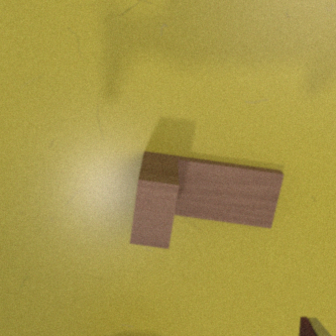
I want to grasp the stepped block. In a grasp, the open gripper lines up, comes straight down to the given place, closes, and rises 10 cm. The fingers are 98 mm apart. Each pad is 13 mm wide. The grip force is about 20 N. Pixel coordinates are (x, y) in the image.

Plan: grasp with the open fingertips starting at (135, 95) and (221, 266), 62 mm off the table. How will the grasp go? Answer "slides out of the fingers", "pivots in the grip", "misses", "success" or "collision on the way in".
misses
